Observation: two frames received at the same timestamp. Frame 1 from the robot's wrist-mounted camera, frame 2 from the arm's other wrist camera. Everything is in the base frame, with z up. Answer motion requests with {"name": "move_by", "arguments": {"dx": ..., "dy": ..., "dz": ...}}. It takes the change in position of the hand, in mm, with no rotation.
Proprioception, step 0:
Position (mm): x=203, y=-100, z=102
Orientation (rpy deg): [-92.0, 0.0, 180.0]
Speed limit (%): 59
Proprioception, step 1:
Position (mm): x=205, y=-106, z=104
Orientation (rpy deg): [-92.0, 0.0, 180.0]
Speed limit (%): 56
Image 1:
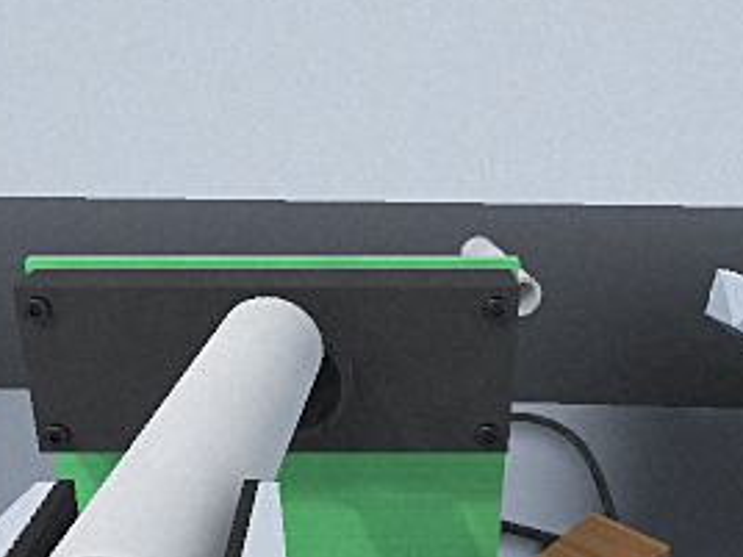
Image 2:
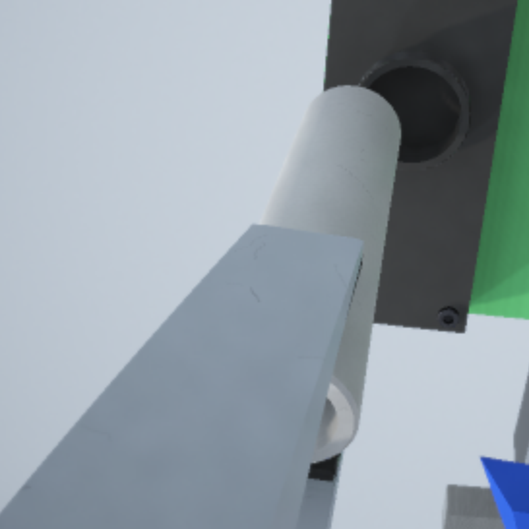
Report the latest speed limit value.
56%
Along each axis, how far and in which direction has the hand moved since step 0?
x=2, y=-6, z=2
